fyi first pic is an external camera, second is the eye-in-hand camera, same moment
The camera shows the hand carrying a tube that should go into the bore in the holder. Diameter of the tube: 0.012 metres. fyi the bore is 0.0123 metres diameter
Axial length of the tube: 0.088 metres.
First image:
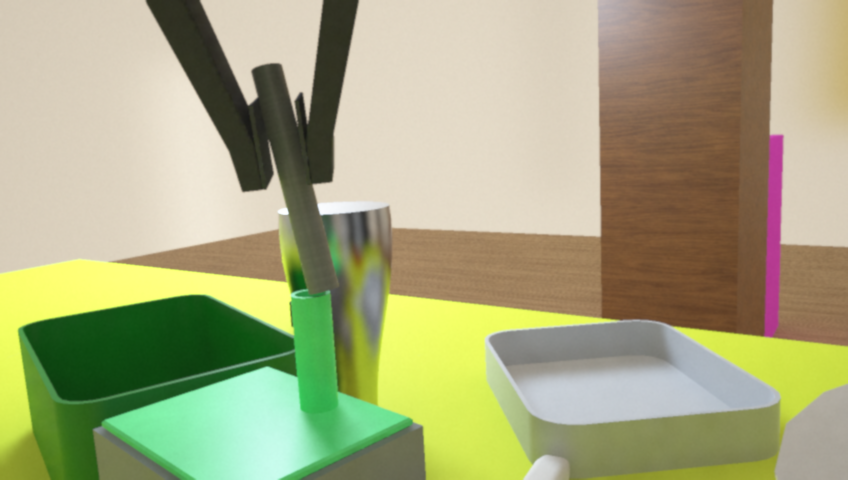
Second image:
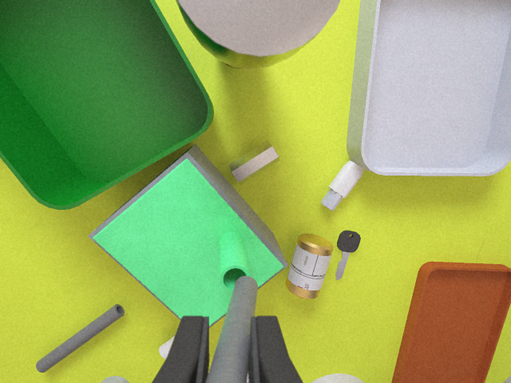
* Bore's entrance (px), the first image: [310, 293]
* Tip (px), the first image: [324, 290]
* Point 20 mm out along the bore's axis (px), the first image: [306, 243]
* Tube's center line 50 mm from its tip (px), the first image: [291, 164]
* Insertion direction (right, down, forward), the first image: [0.05, 0.99, 0.15]
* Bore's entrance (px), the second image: [235, 279]
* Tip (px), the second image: [246, 287]
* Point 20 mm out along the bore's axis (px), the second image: [237, 302]
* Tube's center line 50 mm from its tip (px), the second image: [232, 351]
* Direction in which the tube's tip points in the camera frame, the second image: [0.06, -0.13, 0.99]
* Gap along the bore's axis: 1.8 mm
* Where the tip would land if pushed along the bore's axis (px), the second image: [246, 285]
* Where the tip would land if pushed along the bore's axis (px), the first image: [324, 294]
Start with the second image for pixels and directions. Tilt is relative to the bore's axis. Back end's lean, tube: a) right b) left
b
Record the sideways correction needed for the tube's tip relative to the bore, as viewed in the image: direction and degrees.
Left, 9°
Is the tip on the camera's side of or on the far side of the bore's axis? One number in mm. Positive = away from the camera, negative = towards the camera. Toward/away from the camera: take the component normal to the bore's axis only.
+4.4
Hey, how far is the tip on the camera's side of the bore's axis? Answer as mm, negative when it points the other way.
-4.4
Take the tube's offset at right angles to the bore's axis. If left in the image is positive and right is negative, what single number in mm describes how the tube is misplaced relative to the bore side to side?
-5.1 mm
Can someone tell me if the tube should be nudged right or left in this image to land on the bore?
It should be nudged left.
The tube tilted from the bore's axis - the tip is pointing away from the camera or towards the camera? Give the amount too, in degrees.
Away, 7°
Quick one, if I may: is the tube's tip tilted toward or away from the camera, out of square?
Away
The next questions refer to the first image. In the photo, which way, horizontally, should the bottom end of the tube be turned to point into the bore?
Left
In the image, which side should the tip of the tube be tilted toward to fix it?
Left
